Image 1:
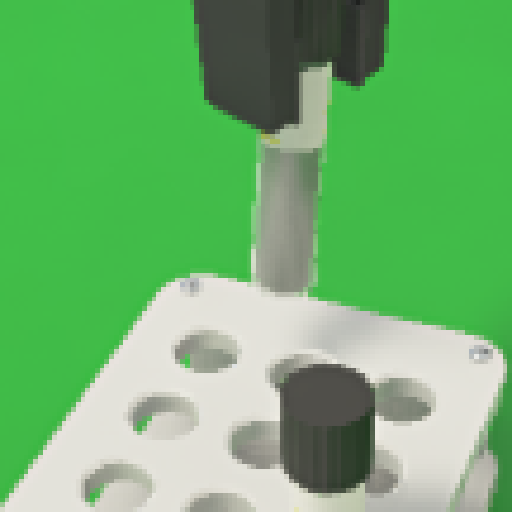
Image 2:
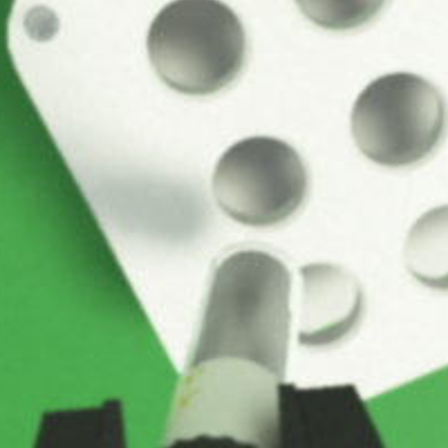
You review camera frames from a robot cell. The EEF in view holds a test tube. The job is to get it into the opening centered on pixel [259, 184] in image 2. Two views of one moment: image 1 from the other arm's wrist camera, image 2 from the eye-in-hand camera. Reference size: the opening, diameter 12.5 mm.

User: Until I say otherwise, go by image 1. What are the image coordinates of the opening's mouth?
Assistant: [303, 372]
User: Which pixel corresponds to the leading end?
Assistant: [282, 285]
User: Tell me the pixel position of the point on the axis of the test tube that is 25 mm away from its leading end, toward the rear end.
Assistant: [290, 162]
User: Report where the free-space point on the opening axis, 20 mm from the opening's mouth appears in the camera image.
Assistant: [301, 288]
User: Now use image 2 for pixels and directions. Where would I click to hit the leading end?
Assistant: [254, 281]
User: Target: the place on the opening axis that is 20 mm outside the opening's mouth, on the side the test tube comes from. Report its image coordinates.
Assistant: [274, 239]
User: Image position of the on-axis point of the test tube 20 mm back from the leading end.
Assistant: [239, 361]
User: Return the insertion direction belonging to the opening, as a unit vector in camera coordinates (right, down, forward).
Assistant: [-0.09, -0.44, 0.89]
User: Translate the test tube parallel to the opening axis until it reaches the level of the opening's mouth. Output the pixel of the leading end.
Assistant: [244, 235]
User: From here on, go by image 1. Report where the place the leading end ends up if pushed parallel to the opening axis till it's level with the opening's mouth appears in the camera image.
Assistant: [284, 350]
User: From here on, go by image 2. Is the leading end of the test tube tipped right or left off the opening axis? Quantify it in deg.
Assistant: 9.4° right
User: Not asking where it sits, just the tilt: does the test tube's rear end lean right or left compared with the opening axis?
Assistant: Left
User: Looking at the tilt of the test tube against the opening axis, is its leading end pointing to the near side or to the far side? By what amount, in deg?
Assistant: 0.8° to the near side
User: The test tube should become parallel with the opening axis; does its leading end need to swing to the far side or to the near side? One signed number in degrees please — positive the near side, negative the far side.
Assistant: -0.8
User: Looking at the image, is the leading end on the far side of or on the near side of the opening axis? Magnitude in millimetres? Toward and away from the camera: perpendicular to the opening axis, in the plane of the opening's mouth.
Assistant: 6.5 mm to the far side
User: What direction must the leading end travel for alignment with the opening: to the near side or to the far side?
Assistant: Near side
